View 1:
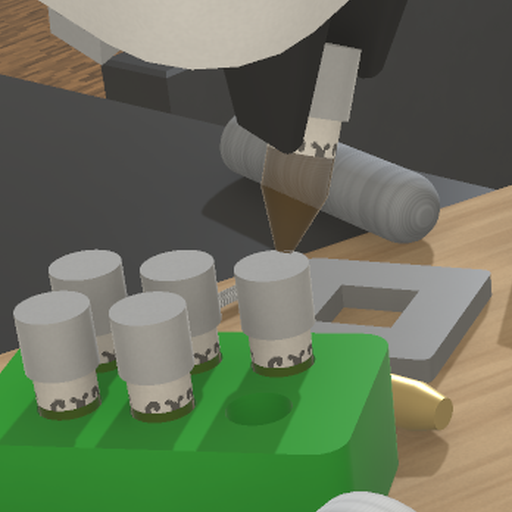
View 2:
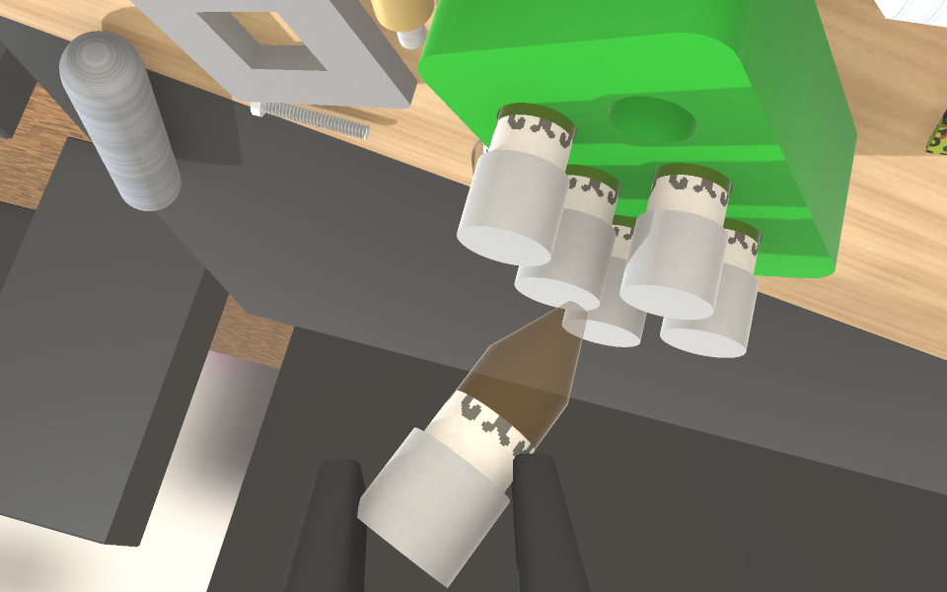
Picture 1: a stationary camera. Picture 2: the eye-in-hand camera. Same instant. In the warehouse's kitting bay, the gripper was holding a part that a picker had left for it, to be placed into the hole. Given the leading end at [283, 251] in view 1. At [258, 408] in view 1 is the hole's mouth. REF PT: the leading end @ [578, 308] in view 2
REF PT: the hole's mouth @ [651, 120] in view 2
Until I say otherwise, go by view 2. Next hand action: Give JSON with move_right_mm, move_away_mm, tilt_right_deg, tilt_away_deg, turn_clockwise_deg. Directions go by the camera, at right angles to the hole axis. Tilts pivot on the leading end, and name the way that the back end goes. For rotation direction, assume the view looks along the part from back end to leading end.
{"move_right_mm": 4.0, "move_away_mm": 8.1, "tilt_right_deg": 22, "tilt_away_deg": 2, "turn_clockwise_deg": 0}
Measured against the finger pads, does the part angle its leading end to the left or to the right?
Right
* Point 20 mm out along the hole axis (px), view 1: [247, 319]
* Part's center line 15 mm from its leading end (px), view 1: [297, 173]
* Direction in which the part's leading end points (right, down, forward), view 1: [-0.17, 0.95, 0.25]
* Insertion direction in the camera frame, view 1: [0.11, 0.86, 0.49]
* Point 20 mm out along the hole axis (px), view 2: [624, 239]
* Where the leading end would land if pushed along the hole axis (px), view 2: [631, 88]
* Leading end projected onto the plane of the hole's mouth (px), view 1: [302, 410]
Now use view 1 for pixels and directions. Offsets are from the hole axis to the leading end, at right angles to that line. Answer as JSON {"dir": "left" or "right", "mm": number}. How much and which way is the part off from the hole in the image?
{"dir": "right", "mm": 8.6}
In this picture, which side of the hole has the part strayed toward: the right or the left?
It has strayed toward the right.
